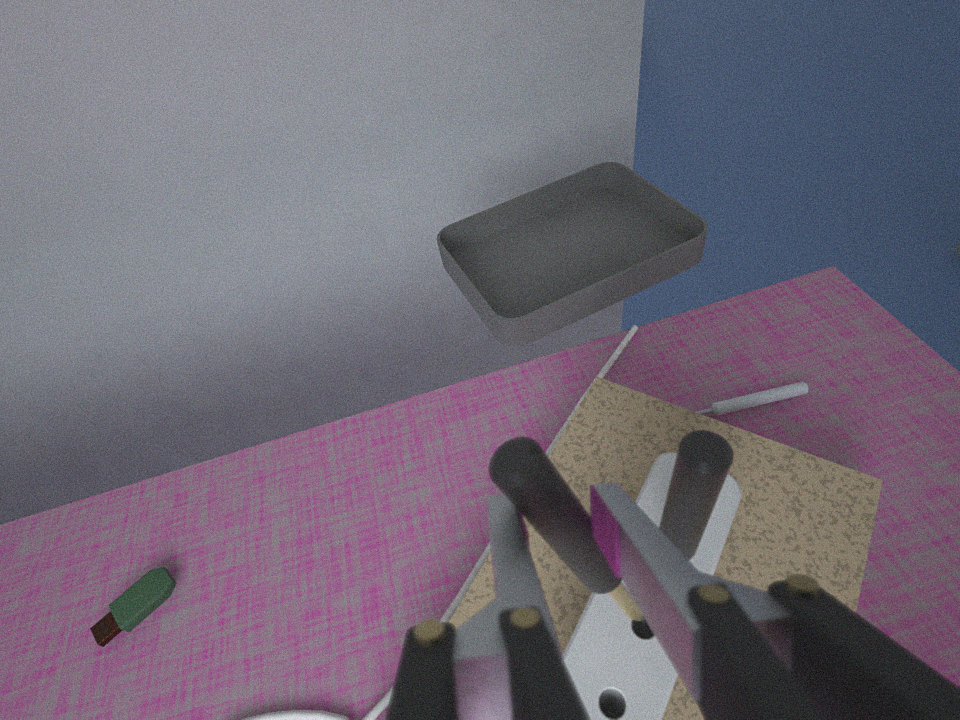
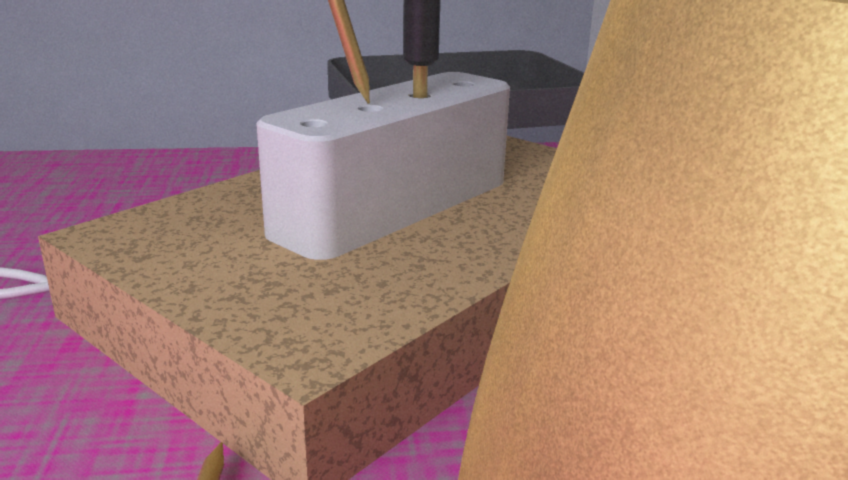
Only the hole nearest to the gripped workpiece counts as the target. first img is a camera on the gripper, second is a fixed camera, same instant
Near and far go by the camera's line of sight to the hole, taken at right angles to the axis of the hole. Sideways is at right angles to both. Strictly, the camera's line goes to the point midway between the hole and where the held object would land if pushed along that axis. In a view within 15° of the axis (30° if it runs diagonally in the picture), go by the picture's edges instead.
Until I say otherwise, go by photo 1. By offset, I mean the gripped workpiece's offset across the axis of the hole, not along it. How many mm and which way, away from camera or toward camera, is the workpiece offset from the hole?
1 mm away from the camera.
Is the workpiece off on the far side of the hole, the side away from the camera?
Yes
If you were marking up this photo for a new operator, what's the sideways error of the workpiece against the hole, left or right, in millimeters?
Left, 2 mm
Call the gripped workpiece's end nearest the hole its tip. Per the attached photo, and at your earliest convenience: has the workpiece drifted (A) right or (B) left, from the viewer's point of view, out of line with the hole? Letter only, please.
B
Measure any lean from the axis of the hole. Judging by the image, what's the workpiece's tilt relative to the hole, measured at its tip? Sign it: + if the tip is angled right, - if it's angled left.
19.0°
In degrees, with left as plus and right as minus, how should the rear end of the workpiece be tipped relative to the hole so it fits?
-19.0°
